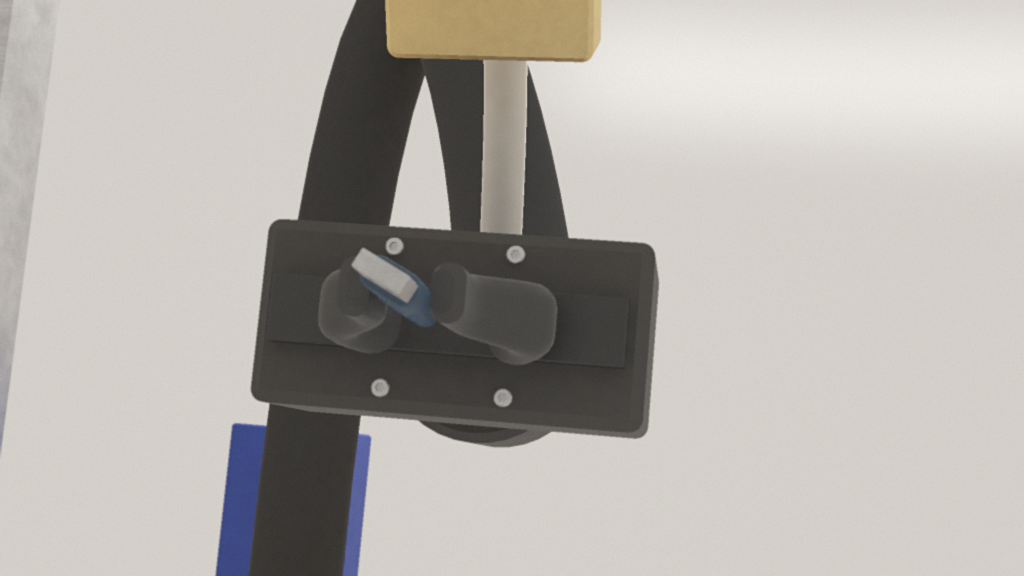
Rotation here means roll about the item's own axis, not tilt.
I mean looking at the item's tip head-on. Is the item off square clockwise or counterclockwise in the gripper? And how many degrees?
Clockwise, 26.9 deg
